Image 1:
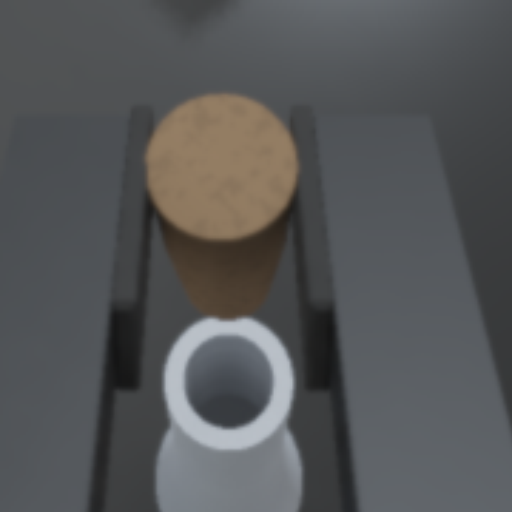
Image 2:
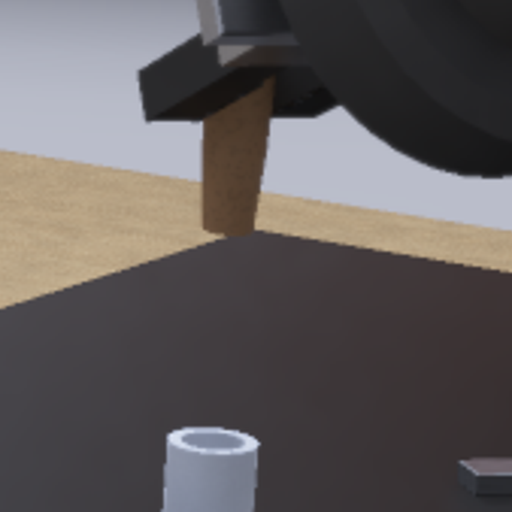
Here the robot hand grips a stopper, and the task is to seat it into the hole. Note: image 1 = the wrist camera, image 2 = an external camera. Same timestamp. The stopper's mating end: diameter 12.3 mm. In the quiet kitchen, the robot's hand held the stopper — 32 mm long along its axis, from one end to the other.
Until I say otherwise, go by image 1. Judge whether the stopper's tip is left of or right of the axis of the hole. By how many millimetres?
0 mm
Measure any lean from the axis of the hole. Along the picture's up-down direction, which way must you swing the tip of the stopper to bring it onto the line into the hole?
Downward
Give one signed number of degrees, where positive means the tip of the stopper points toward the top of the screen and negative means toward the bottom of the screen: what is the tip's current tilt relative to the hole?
2.8
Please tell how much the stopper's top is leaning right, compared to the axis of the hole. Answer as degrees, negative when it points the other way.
-1.0
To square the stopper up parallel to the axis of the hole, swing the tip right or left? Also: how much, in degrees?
left, 1.0°
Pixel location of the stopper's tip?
[227, 275]
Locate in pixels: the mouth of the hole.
[228, 380]
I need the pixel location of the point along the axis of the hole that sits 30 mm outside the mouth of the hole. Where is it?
[228, 310]
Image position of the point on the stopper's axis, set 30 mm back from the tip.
[221, 174]
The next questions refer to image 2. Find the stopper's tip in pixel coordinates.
[227, 229]
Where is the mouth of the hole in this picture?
[213, 440]
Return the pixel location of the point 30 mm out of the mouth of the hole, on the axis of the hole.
[224, 288]
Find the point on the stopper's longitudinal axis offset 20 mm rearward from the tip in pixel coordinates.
[236, 125]
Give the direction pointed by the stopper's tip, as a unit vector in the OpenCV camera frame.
[-0.07, 0.95, 0.31]
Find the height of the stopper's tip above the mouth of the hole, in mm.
41 mm
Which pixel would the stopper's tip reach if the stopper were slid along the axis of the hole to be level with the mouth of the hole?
[212, 440]
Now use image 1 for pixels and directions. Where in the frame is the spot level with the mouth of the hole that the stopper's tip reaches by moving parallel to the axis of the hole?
[227, 380]
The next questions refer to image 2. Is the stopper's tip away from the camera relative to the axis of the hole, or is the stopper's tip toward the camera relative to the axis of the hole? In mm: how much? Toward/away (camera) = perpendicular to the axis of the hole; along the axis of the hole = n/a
0 mm
